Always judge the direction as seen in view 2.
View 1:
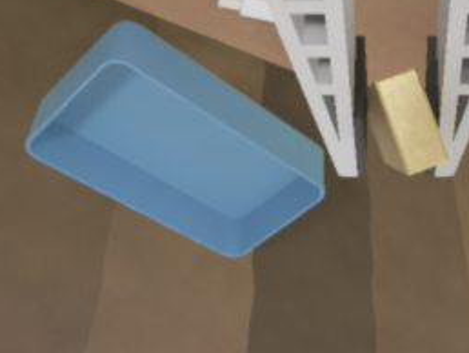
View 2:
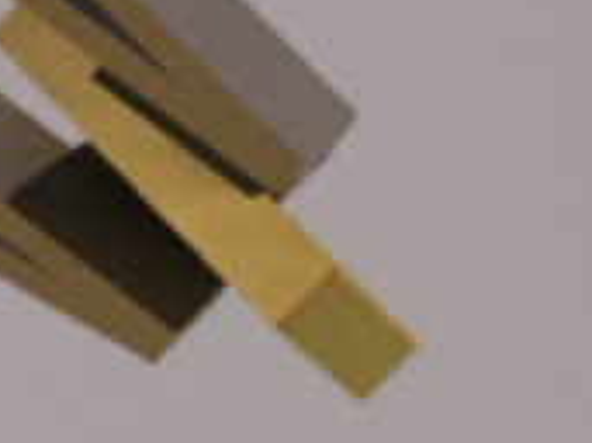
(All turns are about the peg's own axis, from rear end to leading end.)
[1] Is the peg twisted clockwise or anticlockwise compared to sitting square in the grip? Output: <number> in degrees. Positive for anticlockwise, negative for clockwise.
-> -20
